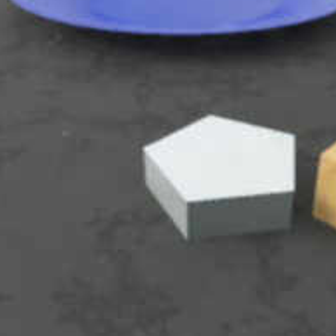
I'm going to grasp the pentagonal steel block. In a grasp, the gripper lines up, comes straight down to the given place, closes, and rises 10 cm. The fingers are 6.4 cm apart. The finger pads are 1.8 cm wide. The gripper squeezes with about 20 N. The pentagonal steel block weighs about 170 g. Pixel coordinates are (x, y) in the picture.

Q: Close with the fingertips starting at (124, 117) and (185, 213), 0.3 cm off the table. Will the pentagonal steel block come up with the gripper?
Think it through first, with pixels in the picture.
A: Way in: a finger hits the pentagonal steel block at (214, 180).
Answer: No
